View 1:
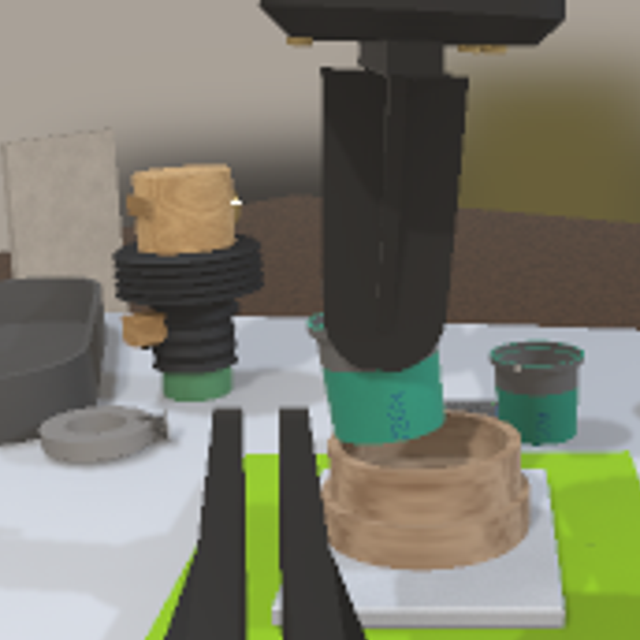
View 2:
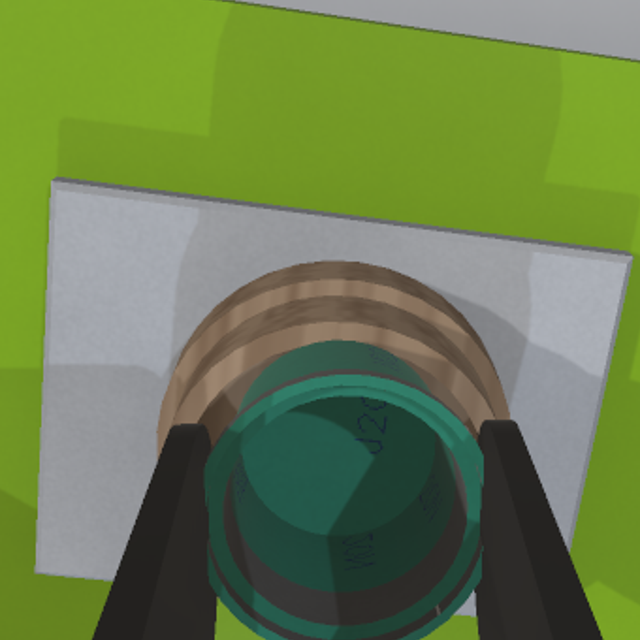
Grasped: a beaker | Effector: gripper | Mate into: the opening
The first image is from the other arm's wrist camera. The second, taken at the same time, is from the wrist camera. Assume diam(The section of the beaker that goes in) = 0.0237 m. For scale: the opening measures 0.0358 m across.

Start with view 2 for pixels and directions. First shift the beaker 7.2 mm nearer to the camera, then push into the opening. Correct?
Not yet. That move goes the wrong way. Swing the beaker's back end 6° further from the camera, pivoting on its leading end. Move the beaker 7.2 mm further from the camera. Then slide it straight in.
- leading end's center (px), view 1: (389, 425)
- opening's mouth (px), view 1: (424, 439)
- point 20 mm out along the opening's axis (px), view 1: (421, 347)
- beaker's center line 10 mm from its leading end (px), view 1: (383, 380)
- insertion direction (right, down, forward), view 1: [0.05, 0.96, 0.26]
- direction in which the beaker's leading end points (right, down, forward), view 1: [0.15, 0.96, 0.23]
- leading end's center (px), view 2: (338, 442)
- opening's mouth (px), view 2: (335, 488)
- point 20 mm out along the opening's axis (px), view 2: (335, 573)
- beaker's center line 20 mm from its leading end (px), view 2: (345, 504)
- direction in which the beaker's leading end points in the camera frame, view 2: [-0.09, -0.24, 0.97]
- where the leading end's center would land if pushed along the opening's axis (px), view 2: (338, 431)
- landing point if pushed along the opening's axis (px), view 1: (390, 440)
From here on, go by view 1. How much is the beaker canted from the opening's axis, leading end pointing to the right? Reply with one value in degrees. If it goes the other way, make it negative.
6
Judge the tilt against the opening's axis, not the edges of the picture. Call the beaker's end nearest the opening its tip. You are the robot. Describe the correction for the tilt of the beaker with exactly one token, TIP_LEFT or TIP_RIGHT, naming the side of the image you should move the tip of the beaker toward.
TIP_LEFT
